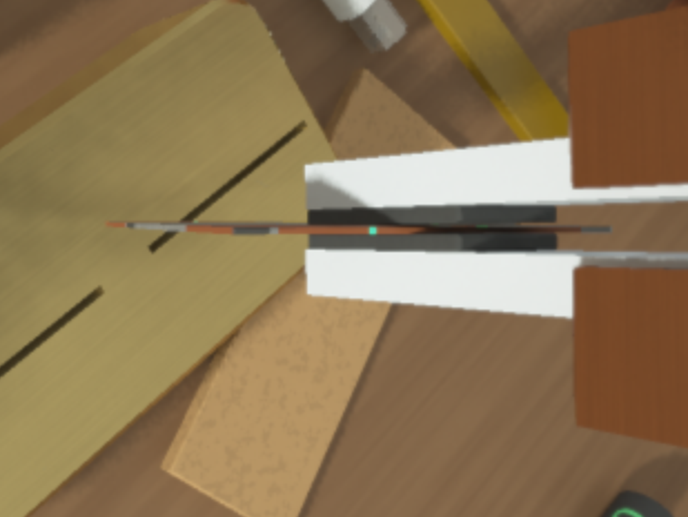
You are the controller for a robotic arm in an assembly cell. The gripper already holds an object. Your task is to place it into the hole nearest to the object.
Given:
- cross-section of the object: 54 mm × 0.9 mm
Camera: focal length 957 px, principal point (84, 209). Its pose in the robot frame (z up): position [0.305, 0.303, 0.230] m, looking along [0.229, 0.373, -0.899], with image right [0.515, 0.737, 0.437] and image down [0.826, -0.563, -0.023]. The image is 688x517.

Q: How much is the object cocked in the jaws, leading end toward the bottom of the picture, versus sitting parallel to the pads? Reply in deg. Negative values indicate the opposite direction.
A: -1

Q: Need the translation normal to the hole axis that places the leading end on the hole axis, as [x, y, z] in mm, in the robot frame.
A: [-0.8, 15.9, 0.0]

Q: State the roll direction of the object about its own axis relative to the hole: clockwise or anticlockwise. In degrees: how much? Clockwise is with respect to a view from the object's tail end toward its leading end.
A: 35° clockwise

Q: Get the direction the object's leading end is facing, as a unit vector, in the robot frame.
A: [0.14, 0.24, -0.96]

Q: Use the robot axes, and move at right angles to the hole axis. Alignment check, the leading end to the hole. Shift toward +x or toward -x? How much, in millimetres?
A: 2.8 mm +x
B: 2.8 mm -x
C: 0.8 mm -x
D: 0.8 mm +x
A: C

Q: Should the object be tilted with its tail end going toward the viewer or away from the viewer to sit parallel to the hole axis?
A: away

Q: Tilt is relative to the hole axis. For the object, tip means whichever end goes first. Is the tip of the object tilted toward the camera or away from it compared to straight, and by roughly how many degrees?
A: Away from the camera, 16°

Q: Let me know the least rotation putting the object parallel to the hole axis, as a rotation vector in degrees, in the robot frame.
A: [-14, 8, 0]

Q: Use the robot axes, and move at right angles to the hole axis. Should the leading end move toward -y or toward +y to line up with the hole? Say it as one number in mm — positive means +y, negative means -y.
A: 15.9

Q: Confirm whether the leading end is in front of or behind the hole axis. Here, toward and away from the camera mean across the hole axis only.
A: in front

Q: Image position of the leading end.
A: (225, 223)

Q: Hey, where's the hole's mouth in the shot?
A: (231, 184)

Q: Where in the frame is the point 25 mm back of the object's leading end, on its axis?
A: (265, 225)

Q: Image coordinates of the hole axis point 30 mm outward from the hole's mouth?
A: (312, 177)

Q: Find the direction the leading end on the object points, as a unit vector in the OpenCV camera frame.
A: [-0.17, 0.00, 0.99]

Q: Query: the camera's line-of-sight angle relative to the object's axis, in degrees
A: 18

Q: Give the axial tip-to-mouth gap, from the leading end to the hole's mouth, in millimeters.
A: 15.9

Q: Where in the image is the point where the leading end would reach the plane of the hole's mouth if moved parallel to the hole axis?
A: (187, 224)

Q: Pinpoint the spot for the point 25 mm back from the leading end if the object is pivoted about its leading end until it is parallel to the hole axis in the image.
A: (297, 222)

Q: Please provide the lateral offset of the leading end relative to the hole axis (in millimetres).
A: 15.9
